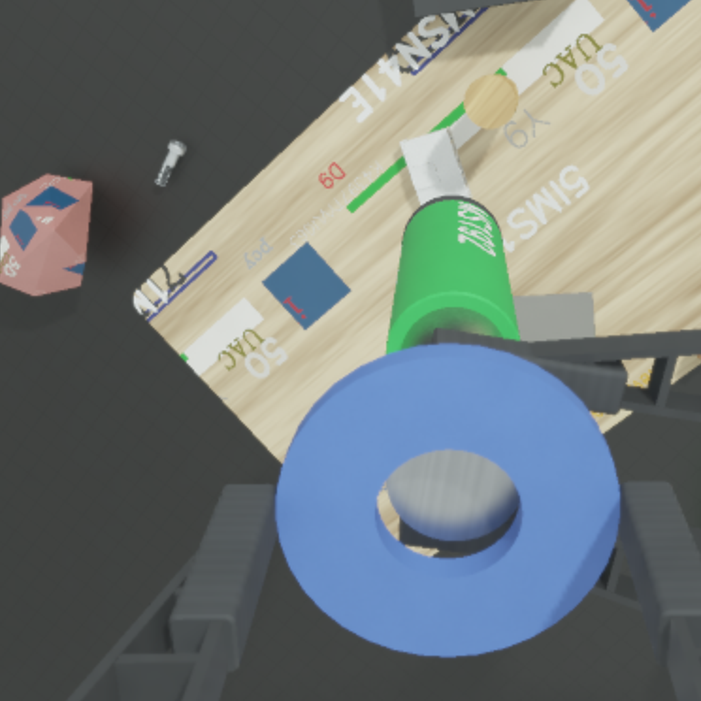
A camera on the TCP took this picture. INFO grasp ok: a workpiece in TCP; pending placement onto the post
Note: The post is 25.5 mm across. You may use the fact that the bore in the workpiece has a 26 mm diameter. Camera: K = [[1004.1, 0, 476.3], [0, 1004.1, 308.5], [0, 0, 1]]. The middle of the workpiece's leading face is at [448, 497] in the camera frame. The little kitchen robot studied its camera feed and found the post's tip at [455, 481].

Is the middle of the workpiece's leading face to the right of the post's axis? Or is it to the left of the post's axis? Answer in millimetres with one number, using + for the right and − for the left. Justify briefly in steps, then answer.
Leading end at [448, 497], post at [455, 481]
Gap along the axis ≈ 3.3 mm
Pushed straight on, it lands at [448, 488]
Its miss has a component of 6.7 px to the left
Scale that way ≈ 5.43 px/mm
Offset = 6.7 / 5.43 = 1.2 mm
=> -1.2

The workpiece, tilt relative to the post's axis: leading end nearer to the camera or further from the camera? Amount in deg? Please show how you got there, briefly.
Leading end at [448, 497]
10 mm back along its center line: [449, 527]
If it were straight, that would be at [448, 527]
The difference has a component of 0.1 px further from the camera
At about 5.03 px/mm, that's 0.1 / 5.03 = 0.0 mm
Its rear end leans asin(0.0 / 10) = 0° that way
=> 0 degrees

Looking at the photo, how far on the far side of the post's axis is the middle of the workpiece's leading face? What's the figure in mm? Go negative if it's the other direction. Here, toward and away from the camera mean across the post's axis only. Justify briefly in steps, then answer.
Leading end at [448, 497], post at [455, 481]
Gap along the axis ≈ 3.3 mm
Pushed straight on, it lands at [448, 488]
Its miss has a component of 7.0 px further from the camera
Scale that way ≈ 4.78 px/mm
Offset = 7.0 / 4.78 = 1.5 mm
=> 1.5

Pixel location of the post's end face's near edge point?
[455, 419]

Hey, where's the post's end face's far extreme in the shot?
[455, 540]

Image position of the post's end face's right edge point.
[524, 480]

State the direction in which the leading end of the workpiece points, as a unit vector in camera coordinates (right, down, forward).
[-0.03, -0.34, 0.94]

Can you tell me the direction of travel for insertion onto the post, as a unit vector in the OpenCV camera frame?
[-0.03, -0.34, 0.94]

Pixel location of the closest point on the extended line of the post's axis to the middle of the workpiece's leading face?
[455, 490]
